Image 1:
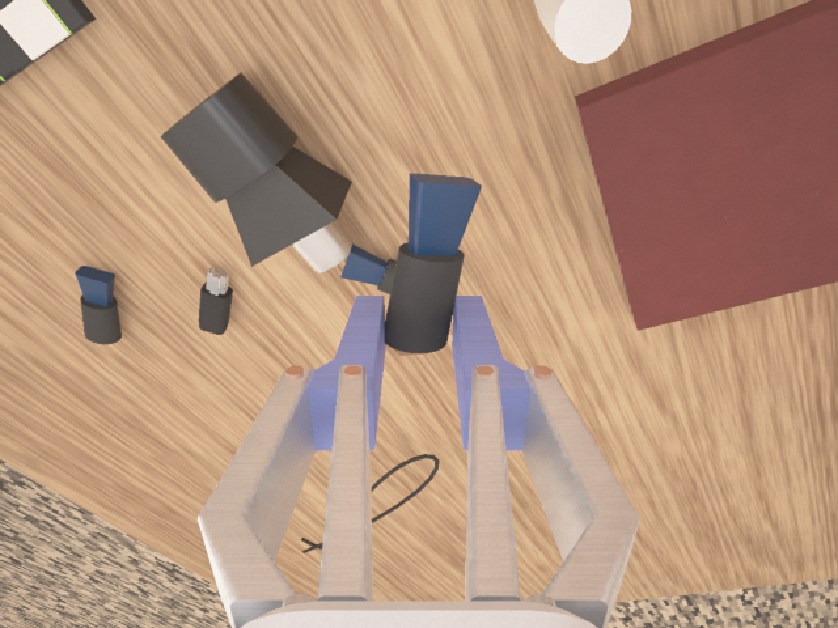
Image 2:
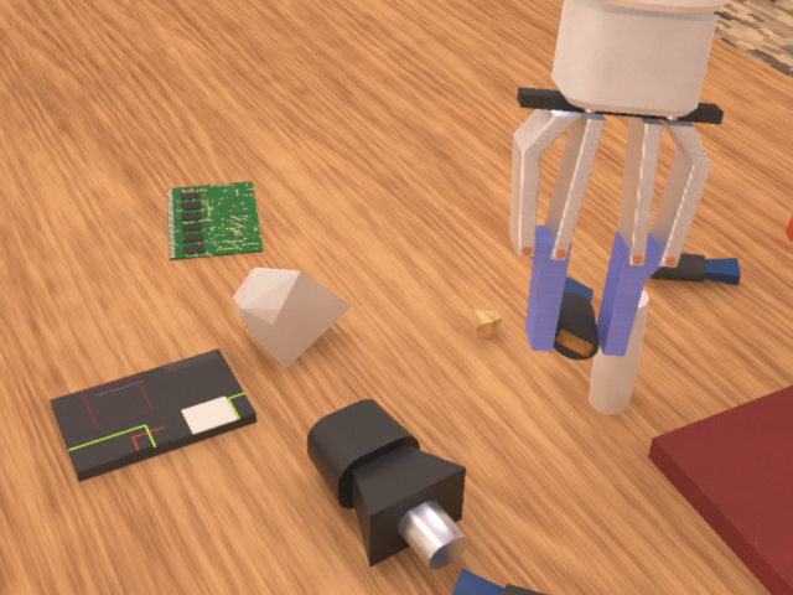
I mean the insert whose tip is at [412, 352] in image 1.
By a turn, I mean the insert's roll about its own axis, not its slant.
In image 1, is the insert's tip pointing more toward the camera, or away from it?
away
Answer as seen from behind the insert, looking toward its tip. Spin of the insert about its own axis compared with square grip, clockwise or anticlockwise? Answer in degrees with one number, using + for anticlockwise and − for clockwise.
+21
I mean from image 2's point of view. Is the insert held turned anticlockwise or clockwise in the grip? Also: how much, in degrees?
clockwise, 21 deg
